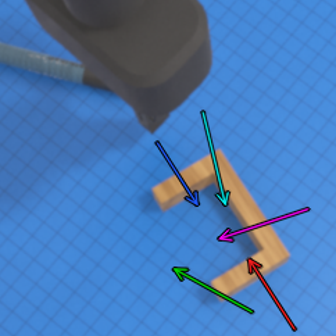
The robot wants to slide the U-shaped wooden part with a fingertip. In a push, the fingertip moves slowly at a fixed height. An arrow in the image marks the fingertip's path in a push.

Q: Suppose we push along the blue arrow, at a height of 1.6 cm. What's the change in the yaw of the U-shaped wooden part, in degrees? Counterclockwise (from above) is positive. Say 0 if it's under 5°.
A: 15

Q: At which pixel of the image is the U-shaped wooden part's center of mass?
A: (229, 219)

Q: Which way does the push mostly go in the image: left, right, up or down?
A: down
